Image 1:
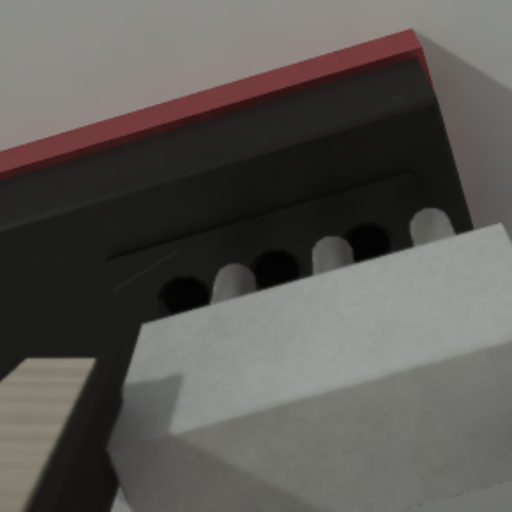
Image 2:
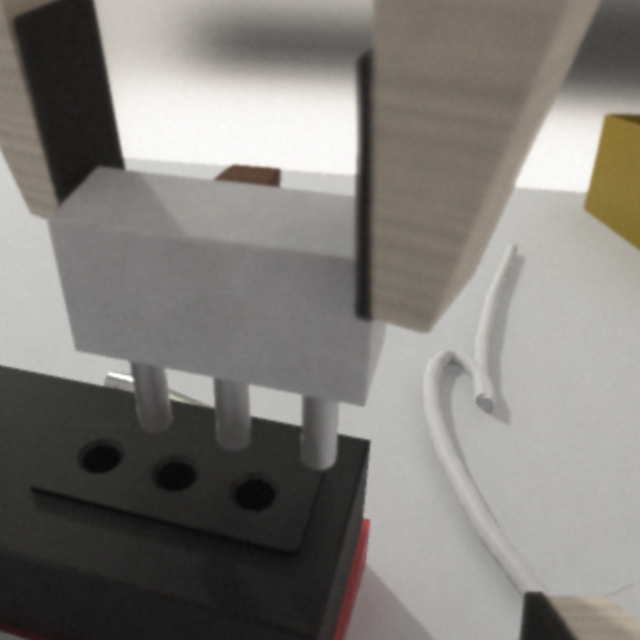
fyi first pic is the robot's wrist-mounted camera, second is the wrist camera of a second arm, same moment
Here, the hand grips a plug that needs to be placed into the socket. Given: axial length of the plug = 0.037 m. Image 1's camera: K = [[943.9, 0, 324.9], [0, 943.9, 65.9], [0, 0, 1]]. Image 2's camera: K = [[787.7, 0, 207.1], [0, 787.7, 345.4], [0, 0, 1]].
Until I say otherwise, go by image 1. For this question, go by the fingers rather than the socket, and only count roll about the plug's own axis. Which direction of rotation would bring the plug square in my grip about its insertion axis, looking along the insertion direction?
Clockwise

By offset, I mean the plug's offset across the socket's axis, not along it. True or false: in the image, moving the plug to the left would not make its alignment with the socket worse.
True

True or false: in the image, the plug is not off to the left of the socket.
True

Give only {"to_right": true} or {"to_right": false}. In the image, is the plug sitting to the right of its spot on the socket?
{"to_right": true}

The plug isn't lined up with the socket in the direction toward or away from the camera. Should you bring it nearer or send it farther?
Farther

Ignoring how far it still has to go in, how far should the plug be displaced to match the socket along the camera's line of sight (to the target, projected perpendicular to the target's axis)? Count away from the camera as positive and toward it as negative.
+5.6 mm
